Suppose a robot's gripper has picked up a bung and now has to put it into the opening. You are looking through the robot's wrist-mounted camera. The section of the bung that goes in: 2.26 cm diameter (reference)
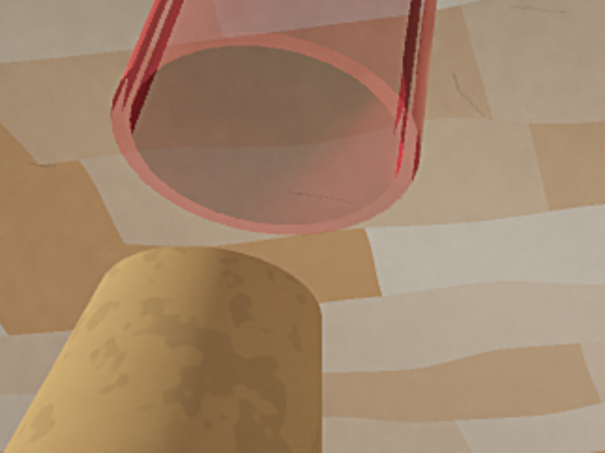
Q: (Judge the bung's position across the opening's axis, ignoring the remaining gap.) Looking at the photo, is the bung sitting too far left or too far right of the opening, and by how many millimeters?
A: Too far left, 1 mm
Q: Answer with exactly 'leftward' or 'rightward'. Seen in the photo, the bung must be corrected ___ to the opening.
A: rightward
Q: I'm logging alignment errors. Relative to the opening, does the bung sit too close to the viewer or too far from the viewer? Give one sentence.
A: It sits too far from the viewer.
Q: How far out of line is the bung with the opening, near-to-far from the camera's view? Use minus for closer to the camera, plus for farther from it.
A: +6 mm
